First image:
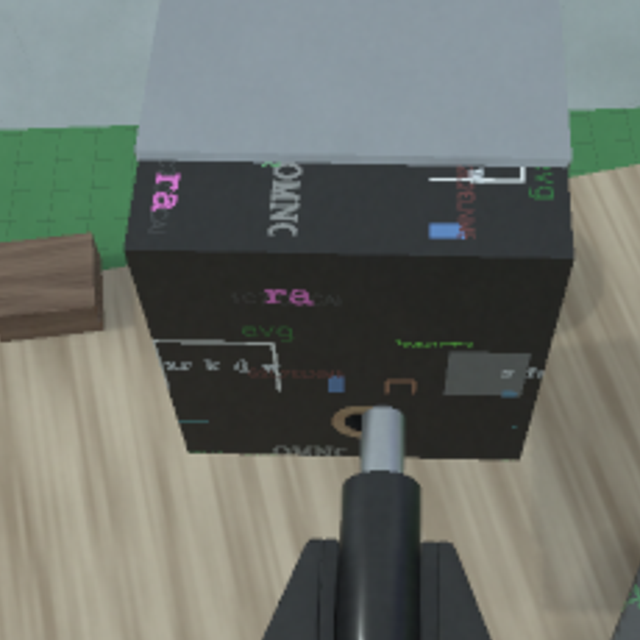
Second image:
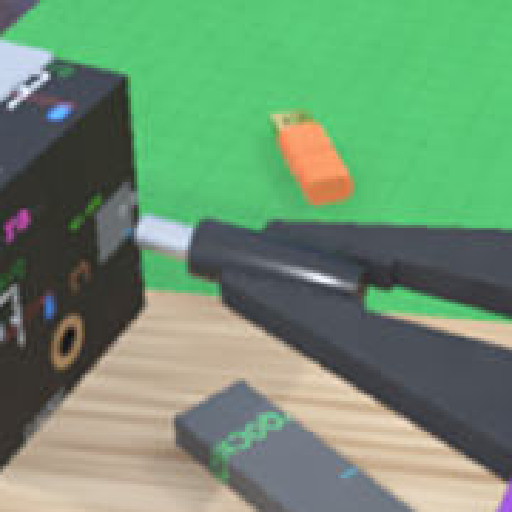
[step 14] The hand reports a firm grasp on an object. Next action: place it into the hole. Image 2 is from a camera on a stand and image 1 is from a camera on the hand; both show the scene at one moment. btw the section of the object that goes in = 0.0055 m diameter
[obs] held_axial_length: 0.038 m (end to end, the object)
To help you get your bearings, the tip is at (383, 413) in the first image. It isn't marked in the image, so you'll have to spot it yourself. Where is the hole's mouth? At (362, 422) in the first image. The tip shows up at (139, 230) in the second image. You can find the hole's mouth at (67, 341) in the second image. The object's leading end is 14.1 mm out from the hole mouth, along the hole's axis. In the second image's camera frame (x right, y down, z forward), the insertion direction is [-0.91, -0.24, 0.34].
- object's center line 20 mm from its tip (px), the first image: (379, 556)
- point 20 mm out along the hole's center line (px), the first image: (358, 538)
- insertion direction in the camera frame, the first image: [0.03, -0.90, 0.43]
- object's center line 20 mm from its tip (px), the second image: (251, 261)
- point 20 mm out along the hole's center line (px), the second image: (170, 373)
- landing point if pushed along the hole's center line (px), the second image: (63, 209)
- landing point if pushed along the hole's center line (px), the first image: (385, 322)
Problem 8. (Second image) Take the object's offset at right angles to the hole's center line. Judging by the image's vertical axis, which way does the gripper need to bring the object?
Down
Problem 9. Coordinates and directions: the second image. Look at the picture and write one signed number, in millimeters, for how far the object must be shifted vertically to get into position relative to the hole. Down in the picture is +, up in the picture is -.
+20.9 mm
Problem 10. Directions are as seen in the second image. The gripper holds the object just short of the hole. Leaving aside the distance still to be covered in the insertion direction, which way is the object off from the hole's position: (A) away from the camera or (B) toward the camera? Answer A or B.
B
